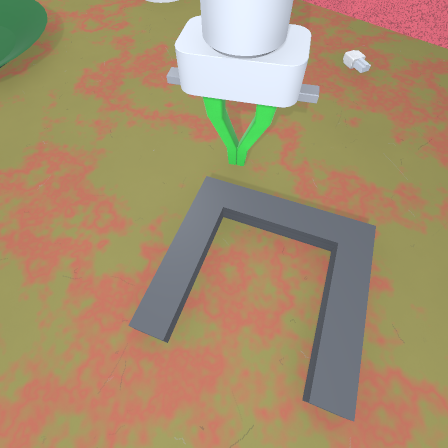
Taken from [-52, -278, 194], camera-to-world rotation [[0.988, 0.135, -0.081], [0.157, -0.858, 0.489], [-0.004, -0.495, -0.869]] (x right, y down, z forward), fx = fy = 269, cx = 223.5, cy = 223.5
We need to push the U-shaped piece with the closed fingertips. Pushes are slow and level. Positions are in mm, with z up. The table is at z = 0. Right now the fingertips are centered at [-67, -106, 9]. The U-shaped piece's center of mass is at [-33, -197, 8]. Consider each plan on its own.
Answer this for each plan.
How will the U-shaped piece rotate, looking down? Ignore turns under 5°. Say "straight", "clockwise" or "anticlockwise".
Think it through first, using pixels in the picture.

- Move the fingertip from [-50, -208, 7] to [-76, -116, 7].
Center of mass: [267, 258]
Path: [243, 268] to [226, 168]
Looking along the push, its line passes 19 mm left of the center of mass.
Pushing on the left turns it clockwise.
Answer: clockwise

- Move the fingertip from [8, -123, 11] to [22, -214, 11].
Center of mass: [267, 258]
Path: [322, 183] to [345, 289]
Looking along the push, its line passes 51 mm left of the center of mass.
Pushing on the left turns it clockwise.
Answer: clockwise

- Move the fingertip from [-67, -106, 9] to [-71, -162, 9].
Center of mass: [267, 258]
Path: [237, 160] to [223, 211]
Looking along the push, its line passes 41 mm right of the center of mass.
Pushing on the right turns it counterclockwise.
Answer: anticlockwise

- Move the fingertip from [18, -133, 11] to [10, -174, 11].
Center of mass: [267, 258]
Path: [334, 194] to [325, 237]
Looking along the push, its line passes 37 mm left of the center of mass.
Pushing on the left turns it clockwise.
Answer: clockwise

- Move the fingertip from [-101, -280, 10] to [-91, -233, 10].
Center of mass: [267, 258]
Path: [144, 365] to [178, 292]
Looking along the push, its line passes 50 mm left of the center of mass.
Pushing on the left turns it clockwise.
Answer: clockwise

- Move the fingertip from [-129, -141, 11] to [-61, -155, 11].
Center of mass: [267, 258]
Path: [161, 180] to [237, 204]
Looking along the push, its line passes 36 mm left of the center of mass.
Pushing on the left turns it clockwise.
Answer: clockwise
